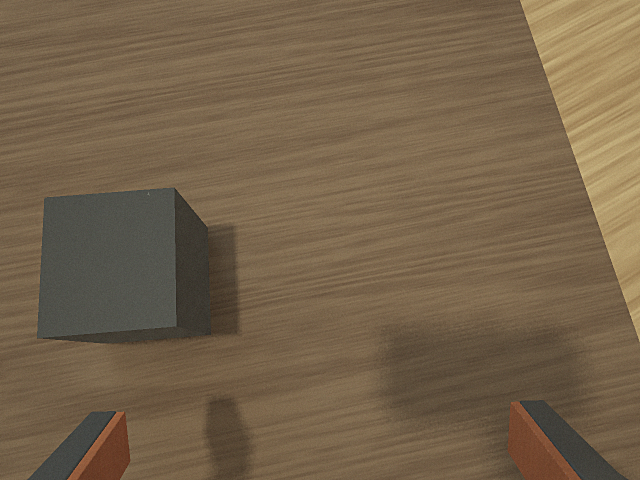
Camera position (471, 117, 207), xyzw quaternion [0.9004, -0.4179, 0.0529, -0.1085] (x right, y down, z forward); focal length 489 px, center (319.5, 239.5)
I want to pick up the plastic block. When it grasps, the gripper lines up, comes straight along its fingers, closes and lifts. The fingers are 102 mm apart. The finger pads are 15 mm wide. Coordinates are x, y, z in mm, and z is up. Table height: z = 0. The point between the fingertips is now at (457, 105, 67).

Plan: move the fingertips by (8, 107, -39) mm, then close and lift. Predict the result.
It's held firmly, and lifts cleanly.

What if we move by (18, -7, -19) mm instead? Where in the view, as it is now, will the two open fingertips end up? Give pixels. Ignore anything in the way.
(209, 394) and (537, 386)

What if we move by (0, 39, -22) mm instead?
(68, 342) and (383, 334)

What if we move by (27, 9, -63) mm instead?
(219, 344) and (470, 337)

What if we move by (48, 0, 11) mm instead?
(244, 292) and (628, 283)

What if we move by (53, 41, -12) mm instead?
(169, 210) and (483, 203)

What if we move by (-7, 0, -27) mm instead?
(144, 441) and (463, 432)

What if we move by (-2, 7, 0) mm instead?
(104, 423) and (482, 414)
